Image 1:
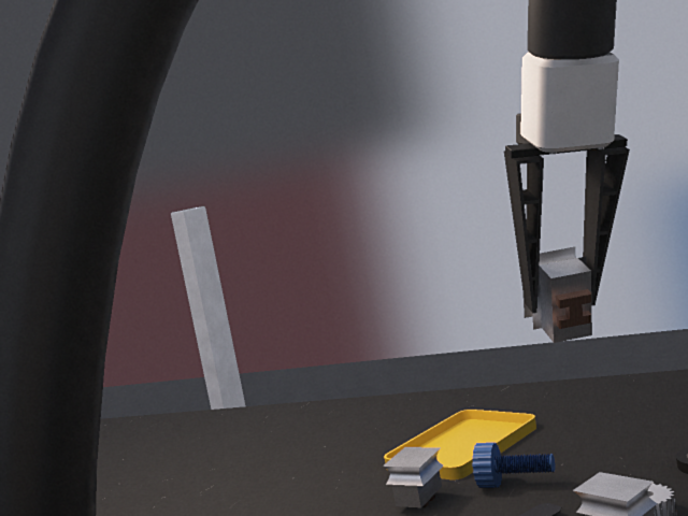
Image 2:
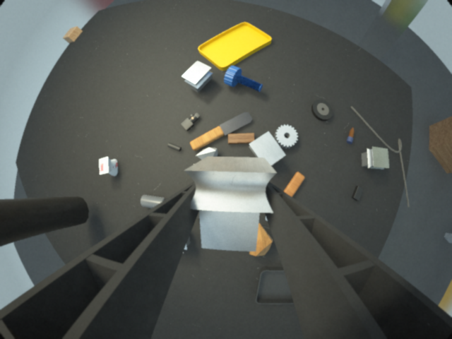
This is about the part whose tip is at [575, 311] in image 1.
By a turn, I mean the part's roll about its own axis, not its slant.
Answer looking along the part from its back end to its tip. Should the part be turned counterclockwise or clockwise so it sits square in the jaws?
counterclockwise
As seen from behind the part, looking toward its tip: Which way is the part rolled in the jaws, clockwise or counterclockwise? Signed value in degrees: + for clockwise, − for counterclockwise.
4
